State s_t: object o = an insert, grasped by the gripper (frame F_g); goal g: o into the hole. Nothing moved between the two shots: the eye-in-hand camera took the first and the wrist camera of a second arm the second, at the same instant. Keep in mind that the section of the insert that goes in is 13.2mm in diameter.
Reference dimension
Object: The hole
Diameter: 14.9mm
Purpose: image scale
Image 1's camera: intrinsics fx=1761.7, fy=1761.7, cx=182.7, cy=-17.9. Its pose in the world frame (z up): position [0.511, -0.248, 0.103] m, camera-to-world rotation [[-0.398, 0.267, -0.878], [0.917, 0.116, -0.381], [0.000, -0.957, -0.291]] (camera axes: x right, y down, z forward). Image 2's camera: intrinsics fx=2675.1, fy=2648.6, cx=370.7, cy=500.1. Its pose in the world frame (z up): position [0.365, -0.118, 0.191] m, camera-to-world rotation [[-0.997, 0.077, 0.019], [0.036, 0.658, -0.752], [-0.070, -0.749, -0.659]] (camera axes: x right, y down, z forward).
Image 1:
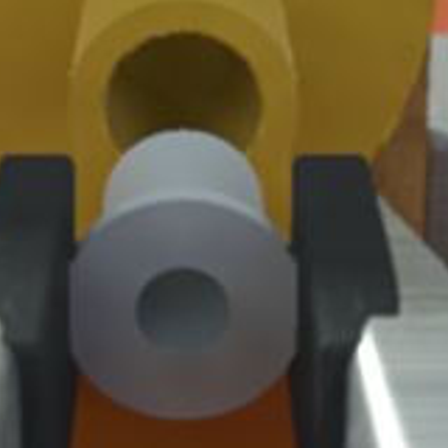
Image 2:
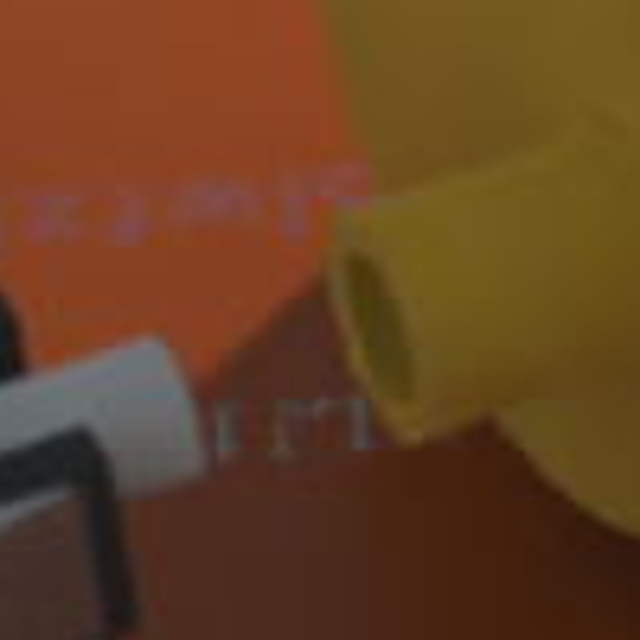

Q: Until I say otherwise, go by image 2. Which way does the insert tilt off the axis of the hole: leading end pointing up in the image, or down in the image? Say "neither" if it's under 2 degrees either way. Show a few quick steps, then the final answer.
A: Leading end at (174, 407)
10 mm back along its center line: (68, 443)
If it were straight, that would be at (68, 443)
The difference has a component of 0.2 px up in the image
At about 11.38 px/mm, that's 0.2 / 11.38 = 0.0 mm
Its tail end leans asin(0.0 / 10) = 0° that way
So: neither
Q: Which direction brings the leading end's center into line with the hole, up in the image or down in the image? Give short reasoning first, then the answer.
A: Leading end at (174, 407), hole at (375, 329)
Gap along the axis ≈ 19.8 mm
Pushed straight in, it lands at (376, 336)
Its miss has a component of 7.0 px down in the image
Scale that way ≈ 11.0 px/mm
Offset = 7.0 / 11.0 = 0.6 mm
So: up
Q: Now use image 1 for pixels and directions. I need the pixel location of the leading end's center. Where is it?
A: (183, 204)
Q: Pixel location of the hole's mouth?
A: (183, 109)
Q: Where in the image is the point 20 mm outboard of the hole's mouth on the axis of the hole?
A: (183, 195)
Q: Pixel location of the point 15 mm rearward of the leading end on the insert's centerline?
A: (183, 286)
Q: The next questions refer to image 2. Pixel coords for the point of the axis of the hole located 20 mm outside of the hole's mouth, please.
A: (171, 400)
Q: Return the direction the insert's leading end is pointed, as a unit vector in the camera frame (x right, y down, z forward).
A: [0.90, -0.33, 0.28]
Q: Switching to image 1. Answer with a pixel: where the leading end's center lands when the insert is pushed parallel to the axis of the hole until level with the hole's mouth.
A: (183, 117)
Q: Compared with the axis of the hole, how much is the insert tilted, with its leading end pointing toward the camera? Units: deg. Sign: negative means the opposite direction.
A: 0
